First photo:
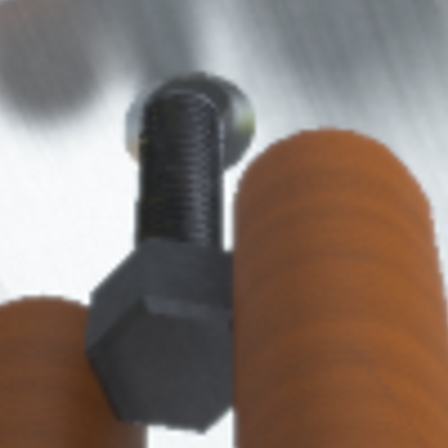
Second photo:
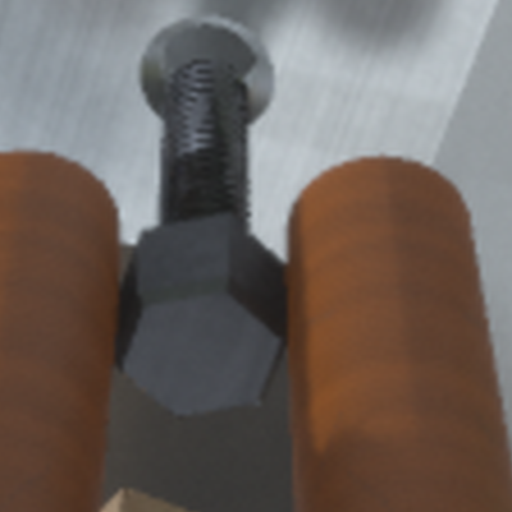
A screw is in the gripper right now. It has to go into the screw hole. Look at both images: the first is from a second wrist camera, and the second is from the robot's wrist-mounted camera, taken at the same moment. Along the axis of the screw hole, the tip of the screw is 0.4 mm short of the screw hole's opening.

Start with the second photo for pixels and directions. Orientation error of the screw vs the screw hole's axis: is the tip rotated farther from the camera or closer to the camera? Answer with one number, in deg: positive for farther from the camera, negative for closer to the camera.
-3

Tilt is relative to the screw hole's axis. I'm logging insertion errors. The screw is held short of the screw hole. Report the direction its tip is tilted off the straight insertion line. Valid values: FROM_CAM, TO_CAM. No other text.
TO_CAM

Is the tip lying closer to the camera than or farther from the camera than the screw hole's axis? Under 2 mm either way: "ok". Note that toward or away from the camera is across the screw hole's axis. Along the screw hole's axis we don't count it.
ok

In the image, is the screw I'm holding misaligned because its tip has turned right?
No

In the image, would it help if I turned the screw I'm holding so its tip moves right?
Yes
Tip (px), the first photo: [182, 123]
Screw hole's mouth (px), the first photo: [189, 128]
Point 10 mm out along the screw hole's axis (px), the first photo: [204, 237]
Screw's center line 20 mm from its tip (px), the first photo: [175, 359]
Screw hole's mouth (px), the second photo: [207, 77]
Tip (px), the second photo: [206, 93]
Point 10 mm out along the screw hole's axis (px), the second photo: [192, 177]
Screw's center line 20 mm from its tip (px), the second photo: [201, 340]
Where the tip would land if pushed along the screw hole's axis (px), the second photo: [206, 89]
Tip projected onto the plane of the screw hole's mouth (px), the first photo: [181, 119]

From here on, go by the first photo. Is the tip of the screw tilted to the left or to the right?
The tip is tilted to the right.

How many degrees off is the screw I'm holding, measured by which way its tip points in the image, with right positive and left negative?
5°
